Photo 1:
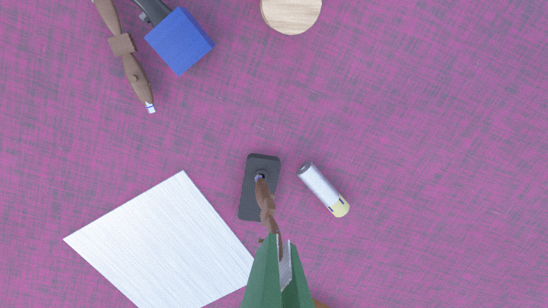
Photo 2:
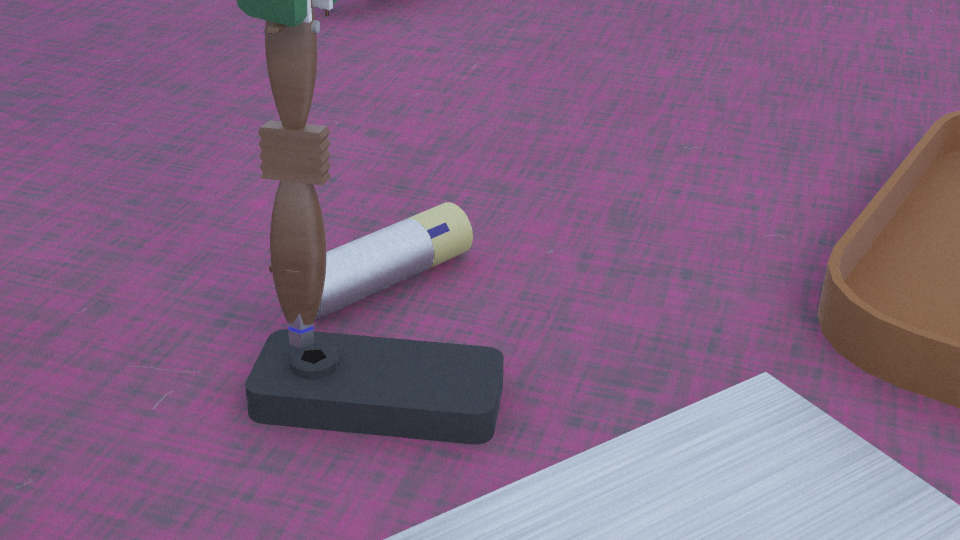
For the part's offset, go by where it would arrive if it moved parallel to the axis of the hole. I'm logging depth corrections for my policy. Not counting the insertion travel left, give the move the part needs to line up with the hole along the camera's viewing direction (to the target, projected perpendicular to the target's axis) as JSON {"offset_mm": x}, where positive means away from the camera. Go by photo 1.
{"offset_mm": 2.1}
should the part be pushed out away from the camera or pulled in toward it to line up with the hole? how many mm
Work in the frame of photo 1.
pushed out away from the camera, 2.1 mm
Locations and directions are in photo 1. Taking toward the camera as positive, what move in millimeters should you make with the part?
-2.1 mm
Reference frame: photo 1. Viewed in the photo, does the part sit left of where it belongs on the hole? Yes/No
Yes
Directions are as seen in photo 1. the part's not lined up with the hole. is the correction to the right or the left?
to the right
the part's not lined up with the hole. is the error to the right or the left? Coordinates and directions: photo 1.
to the left
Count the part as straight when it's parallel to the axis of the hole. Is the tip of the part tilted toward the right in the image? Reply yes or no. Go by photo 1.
no
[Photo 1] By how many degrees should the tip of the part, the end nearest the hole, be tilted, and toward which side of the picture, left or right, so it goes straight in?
6.0° to the right
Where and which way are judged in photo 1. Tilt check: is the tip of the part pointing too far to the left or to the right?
left
